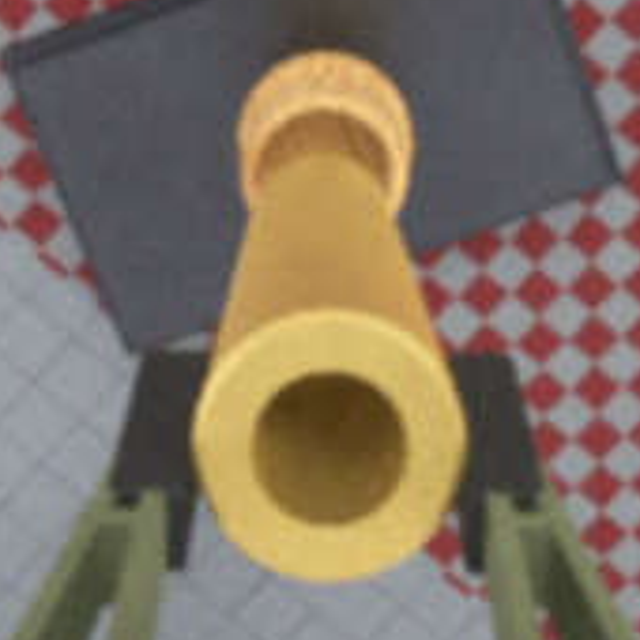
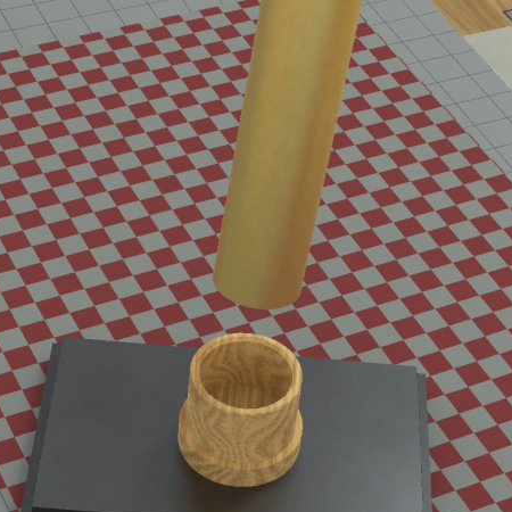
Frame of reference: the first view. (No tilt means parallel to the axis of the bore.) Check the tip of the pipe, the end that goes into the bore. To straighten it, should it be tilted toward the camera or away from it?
Toward the camera
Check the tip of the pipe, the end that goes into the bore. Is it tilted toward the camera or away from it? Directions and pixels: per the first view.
Away from it
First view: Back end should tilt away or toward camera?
away
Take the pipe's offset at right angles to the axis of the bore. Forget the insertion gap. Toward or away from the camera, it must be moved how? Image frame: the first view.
Away from the camera
